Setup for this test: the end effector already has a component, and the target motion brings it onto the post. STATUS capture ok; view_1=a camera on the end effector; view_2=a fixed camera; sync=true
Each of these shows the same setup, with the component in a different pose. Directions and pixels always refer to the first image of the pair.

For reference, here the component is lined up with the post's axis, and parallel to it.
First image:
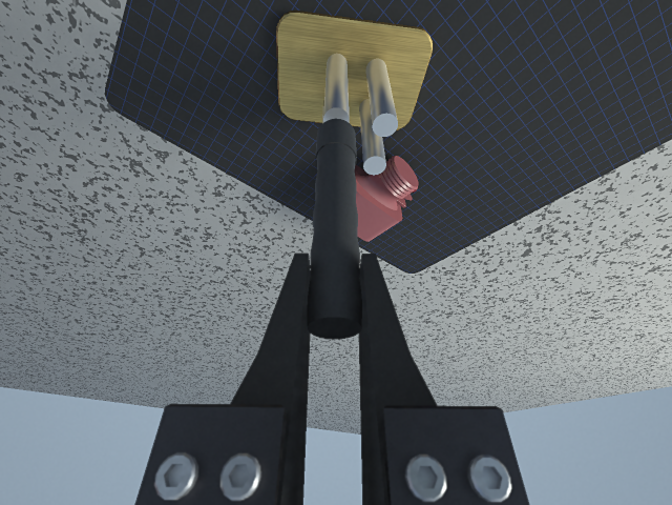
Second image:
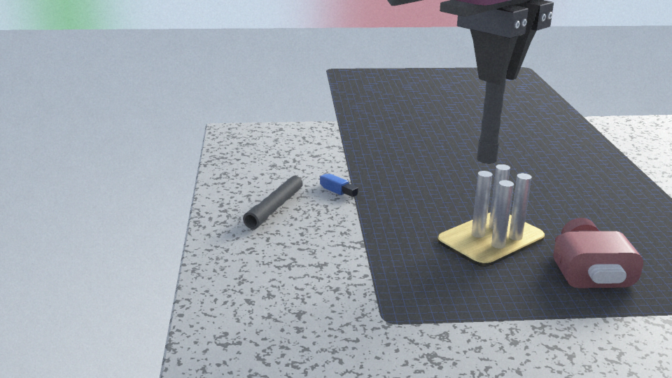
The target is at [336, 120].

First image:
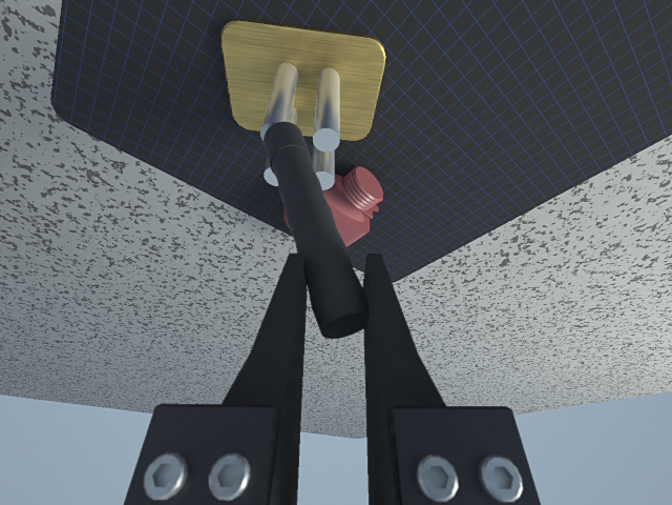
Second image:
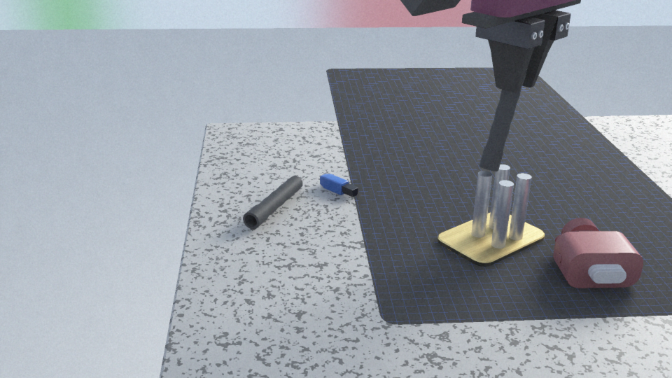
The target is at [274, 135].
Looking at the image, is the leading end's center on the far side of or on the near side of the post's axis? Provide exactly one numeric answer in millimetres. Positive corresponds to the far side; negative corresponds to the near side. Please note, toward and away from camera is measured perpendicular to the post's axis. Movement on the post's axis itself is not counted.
-1
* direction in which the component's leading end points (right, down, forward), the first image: [-0.29, -0.76, 0.58]

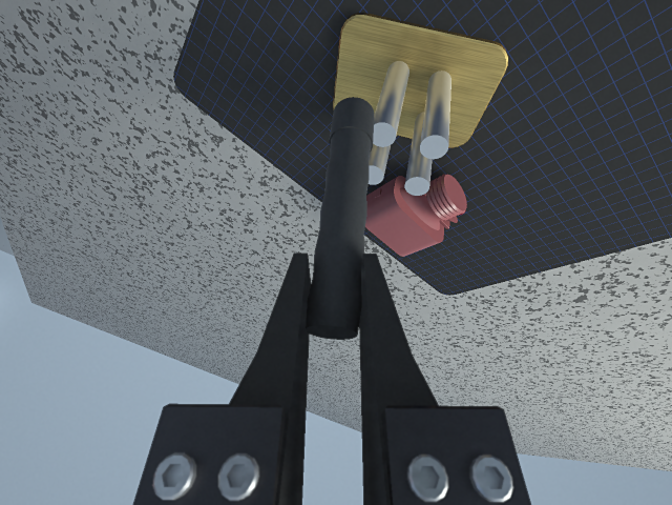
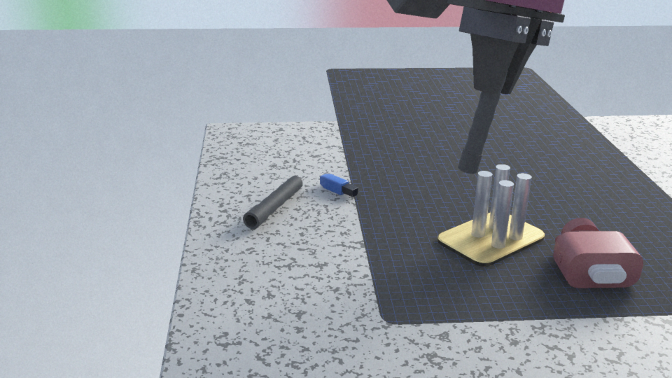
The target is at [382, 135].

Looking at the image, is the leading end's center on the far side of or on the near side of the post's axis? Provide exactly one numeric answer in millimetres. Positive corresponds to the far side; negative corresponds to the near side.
-7
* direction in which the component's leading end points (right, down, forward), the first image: [0.10, -0.87, 0.48]

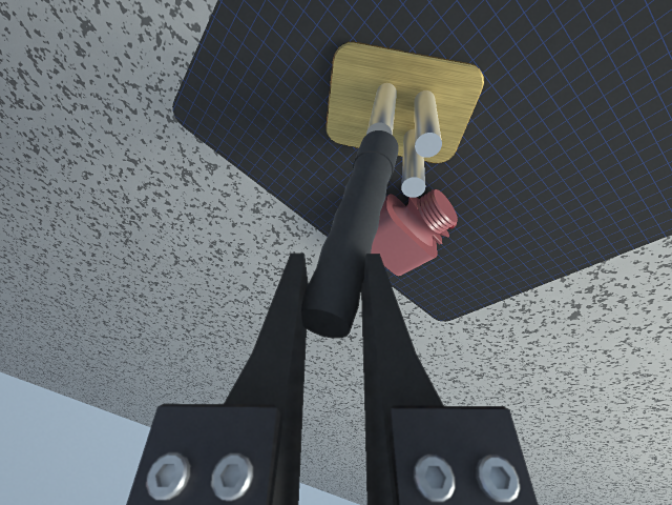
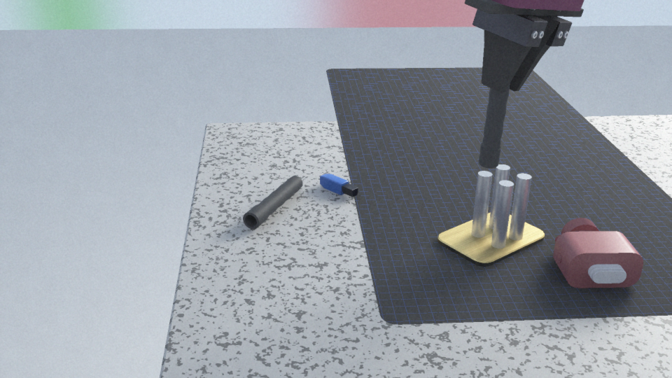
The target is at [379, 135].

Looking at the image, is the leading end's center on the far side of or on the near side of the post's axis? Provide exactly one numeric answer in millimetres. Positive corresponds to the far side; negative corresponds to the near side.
1
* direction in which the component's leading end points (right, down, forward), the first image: [0.25, -0.73, 0.63]

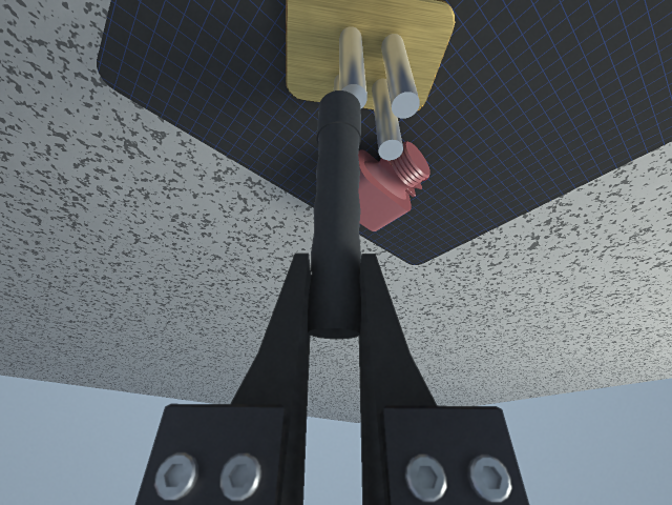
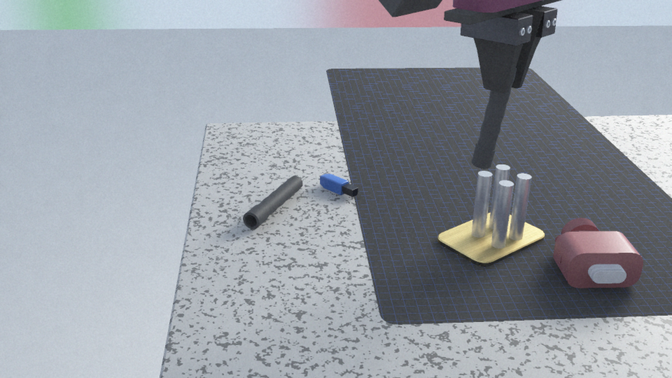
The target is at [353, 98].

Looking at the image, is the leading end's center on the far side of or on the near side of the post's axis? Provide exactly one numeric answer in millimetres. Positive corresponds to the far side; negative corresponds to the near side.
-1
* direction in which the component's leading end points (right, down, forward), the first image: [0.02, -0.90, 0.44]
